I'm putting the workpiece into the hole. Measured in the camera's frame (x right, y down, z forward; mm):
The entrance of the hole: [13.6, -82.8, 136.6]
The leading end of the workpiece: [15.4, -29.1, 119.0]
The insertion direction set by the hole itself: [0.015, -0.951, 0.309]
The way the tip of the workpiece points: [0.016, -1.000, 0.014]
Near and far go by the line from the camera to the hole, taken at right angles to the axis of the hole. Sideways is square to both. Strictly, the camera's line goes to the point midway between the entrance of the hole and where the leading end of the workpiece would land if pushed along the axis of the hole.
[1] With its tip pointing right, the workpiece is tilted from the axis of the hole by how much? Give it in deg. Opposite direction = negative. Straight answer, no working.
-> 2
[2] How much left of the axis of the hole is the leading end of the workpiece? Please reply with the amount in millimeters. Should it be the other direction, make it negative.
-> -3
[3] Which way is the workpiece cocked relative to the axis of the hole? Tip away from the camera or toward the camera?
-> Toward
